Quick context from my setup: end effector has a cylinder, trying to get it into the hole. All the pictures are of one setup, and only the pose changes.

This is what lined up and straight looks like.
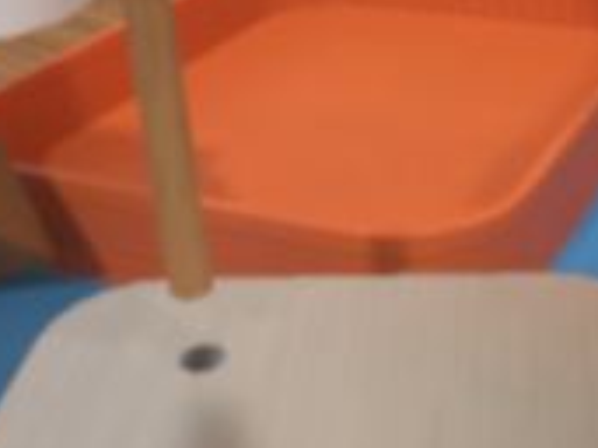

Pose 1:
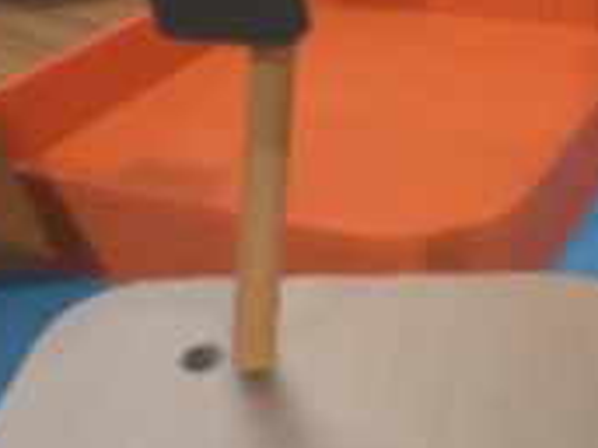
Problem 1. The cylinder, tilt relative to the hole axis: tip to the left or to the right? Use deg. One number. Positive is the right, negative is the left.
-10.9
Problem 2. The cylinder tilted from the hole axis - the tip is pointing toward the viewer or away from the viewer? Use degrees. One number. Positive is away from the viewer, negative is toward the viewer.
-10.9
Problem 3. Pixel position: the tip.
(253,362)
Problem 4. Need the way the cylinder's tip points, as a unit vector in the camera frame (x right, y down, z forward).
[-0.09, 0.98, 0.20]

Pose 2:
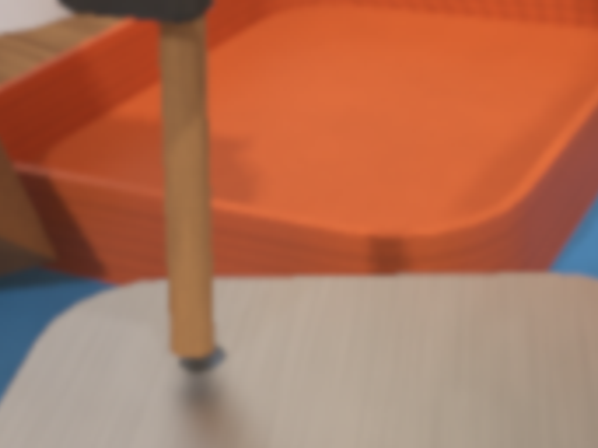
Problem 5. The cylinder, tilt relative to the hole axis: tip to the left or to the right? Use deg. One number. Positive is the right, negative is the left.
-6.7
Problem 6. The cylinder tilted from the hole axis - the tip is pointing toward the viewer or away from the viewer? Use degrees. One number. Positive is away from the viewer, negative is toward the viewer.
-9.4
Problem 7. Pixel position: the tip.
(192,348)
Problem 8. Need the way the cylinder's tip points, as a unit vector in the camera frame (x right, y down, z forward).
[-0.01, 0.97, 0.24]

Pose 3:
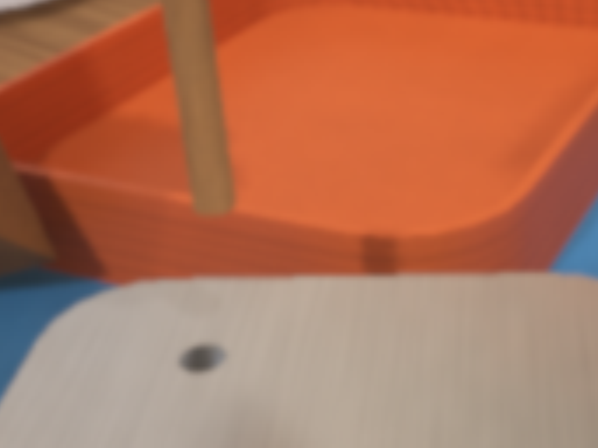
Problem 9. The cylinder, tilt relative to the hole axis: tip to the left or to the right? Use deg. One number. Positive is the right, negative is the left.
0.2
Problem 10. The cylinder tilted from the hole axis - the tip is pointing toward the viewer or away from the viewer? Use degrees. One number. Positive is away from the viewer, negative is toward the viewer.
1.2
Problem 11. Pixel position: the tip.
(214,205)
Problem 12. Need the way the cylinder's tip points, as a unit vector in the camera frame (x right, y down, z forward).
[0.06, 0.90, 0.43]

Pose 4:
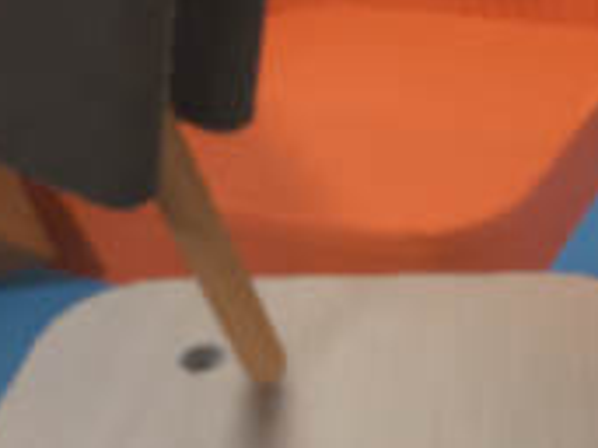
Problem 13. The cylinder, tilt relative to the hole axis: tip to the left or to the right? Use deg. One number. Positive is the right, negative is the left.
11.4
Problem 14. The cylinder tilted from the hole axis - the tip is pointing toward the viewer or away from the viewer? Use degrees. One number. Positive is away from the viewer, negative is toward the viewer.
21.3
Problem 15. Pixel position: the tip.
(265,364)
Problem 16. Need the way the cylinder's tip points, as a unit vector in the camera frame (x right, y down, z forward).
[0.17, 0.66, 0.73]

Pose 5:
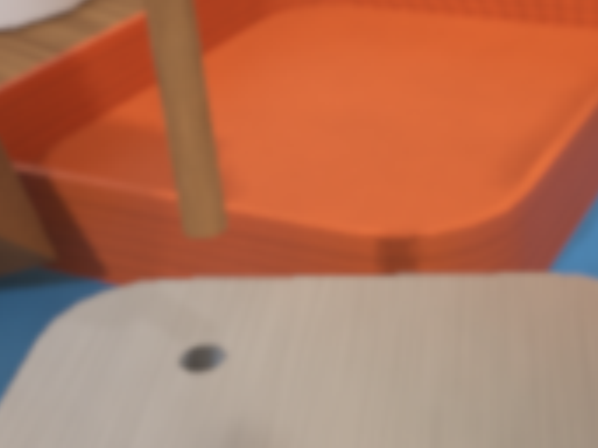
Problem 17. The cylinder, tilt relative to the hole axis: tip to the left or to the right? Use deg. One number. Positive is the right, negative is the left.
0.7
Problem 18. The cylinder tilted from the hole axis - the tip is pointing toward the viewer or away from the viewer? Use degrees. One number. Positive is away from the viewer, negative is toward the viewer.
-0.2
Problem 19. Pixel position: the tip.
(205,227)
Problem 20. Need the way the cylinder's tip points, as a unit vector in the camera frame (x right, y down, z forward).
[0.07, 0.91, 0.41]

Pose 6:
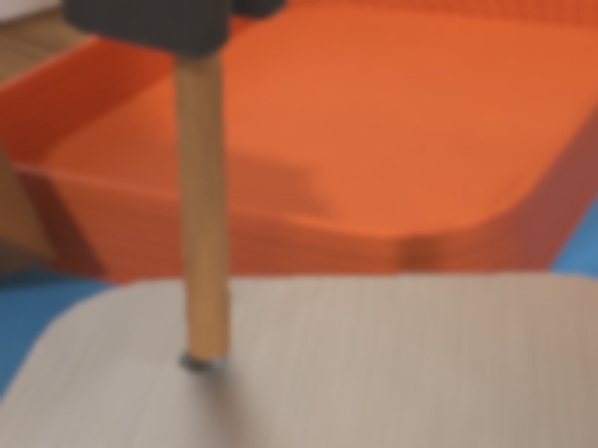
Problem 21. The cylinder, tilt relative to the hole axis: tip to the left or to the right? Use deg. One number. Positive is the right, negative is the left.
-5.1
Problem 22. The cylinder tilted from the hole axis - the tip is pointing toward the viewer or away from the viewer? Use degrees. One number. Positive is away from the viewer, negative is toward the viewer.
3.7
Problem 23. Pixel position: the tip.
(209,346)
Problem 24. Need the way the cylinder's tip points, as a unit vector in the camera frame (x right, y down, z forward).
[-0.04, 0.89, 0.45]

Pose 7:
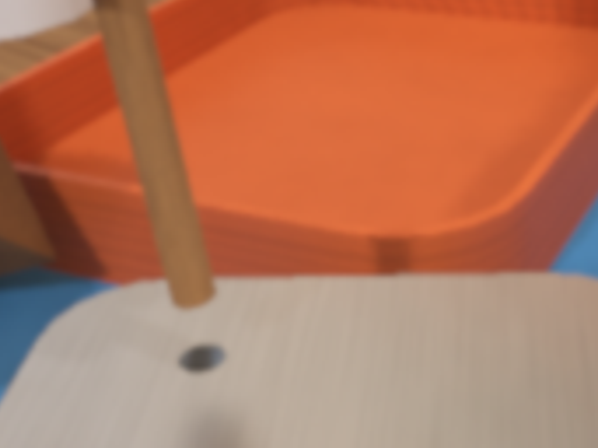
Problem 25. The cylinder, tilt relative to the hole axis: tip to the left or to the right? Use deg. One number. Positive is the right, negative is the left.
4.5
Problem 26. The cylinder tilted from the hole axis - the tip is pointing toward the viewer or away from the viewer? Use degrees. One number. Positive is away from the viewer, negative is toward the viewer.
0.8
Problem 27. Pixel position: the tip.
(194,296)
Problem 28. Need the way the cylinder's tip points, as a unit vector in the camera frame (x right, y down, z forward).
[0.13, 0.89, 0.44]
